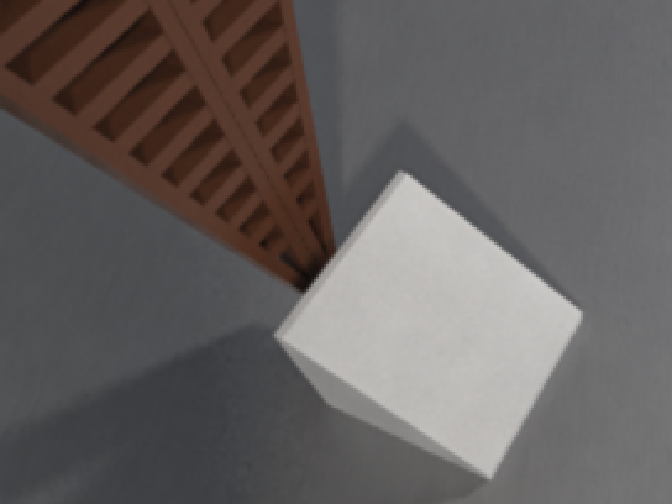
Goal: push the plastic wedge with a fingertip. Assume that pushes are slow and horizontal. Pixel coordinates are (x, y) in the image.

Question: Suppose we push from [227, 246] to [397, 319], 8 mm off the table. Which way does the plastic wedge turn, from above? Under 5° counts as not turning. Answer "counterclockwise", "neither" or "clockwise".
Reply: neither
